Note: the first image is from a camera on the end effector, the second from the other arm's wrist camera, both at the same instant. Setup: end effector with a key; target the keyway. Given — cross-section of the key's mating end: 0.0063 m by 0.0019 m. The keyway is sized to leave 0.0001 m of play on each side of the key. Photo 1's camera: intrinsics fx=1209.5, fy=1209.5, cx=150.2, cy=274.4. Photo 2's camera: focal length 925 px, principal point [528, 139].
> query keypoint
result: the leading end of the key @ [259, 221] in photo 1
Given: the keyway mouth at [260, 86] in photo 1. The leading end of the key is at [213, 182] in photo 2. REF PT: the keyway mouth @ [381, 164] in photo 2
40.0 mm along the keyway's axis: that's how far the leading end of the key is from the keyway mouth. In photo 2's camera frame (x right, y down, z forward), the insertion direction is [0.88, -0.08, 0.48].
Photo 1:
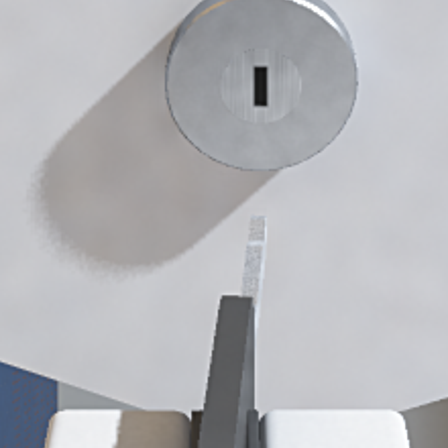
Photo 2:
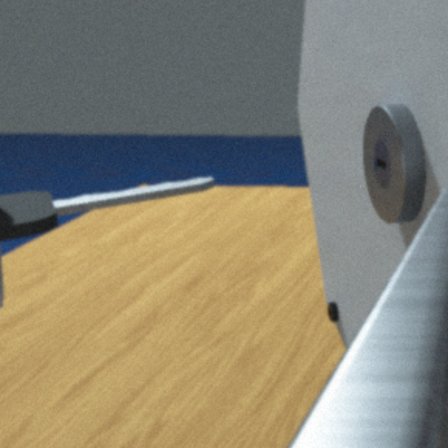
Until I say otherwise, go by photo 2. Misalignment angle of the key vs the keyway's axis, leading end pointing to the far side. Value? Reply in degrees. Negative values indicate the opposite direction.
1
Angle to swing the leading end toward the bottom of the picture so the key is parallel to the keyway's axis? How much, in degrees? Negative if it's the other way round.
4
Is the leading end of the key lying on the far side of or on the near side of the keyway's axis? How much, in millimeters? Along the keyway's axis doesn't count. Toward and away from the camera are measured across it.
0.7 mm to the near side
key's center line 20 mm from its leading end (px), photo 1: [248, 316]
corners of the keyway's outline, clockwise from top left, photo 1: [253, 66], [268, 66], [267, 106], [253, 106]
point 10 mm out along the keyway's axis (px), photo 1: [260, 114]
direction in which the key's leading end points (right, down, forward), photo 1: [0.13, -0.56, 0.82]
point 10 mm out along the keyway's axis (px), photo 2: [342, 168]
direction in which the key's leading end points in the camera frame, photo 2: [0.86, -0.14, 0.49]
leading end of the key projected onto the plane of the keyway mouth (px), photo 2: [383, 165]
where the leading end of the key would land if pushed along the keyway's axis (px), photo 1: [259, 91]
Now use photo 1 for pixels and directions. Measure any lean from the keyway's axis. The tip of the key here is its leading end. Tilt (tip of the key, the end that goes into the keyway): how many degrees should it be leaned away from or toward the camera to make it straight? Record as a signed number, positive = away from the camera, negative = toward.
2°
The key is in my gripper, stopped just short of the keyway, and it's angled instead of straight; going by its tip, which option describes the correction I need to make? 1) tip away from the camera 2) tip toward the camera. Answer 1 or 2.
1
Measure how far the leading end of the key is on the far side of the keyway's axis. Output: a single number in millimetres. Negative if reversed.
0.8
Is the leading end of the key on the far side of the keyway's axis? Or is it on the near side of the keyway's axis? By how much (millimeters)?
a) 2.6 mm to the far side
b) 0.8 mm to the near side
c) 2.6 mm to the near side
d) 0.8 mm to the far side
d
